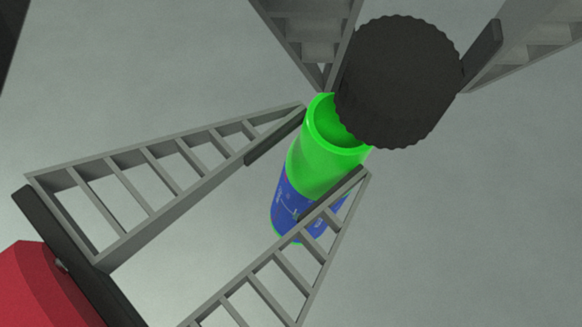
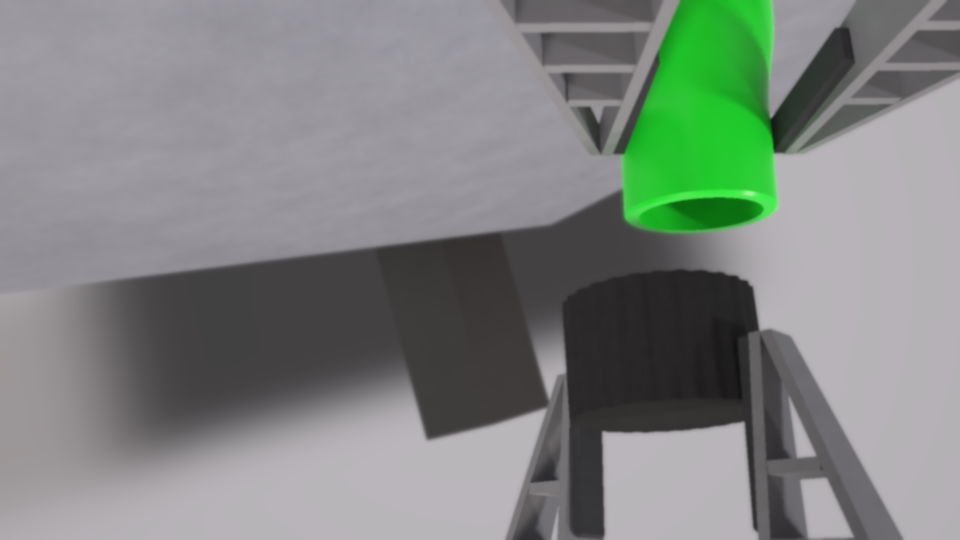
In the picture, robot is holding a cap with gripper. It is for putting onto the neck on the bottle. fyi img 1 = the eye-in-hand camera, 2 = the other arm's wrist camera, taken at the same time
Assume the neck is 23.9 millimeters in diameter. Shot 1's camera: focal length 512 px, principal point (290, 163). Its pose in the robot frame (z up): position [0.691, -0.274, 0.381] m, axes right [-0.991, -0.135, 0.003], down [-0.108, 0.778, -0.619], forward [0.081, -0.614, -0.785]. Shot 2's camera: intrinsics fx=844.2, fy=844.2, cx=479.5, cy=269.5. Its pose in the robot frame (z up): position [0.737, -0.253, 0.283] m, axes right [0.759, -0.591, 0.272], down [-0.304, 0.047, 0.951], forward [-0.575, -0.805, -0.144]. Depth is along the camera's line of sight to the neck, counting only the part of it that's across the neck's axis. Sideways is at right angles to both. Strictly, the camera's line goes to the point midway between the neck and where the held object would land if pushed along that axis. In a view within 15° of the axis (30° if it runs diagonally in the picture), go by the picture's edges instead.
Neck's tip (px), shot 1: (344, 120)
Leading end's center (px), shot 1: (386, 100)
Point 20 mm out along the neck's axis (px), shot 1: (361, 84)
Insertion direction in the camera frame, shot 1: [-0.14, 0.42, 0.90]
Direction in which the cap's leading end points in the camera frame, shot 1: [-0.03, 0.35, 0.94]
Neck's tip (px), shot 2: (699, 215)
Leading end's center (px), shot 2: (655, 301)
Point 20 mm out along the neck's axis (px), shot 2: (708, 338)
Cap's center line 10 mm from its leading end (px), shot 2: (662, 359)
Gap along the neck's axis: 12.7 mm
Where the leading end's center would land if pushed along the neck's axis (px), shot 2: (651, 226)
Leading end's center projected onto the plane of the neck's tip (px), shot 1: (374, 121)
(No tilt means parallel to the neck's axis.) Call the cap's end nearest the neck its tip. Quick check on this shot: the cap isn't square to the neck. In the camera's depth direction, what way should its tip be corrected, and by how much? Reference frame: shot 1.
Toward the camera, 6.8°
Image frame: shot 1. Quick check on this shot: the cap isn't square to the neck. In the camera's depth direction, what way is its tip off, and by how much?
Away from the camera, 6.8°
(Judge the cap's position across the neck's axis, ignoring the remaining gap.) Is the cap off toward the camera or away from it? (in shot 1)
away
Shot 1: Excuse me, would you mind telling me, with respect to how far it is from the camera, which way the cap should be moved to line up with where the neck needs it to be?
Nearer the camera
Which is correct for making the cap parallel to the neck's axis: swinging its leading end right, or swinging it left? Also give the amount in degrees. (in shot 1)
3.5° left
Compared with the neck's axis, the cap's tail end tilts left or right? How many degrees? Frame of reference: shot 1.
3.5° left
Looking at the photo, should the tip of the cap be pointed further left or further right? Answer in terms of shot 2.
It should be pointed further right.
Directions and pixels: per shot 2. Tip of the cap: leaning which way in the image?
Left
